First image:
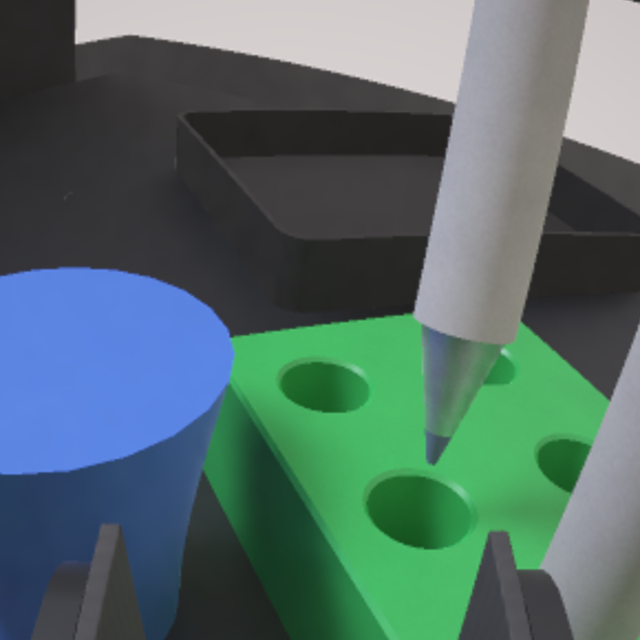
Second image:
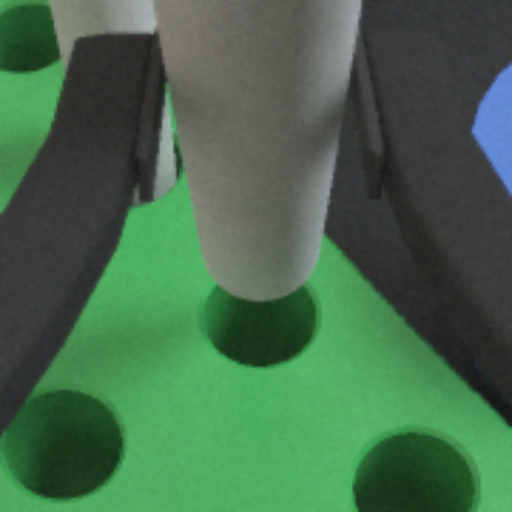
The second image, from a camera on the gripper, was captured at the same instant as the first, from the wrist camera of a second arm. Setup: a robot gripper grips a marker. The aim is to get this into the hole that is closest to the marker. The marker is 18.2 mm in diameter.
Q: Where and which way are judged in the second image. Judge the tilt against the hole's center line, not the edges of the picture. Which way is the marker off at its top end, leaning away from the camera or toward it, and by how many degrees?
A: Toward the camera, 15°

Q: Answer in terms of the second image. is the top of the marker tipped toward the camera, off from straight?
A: yes

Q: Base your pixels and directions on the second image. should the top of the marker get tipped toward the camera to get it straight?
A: no
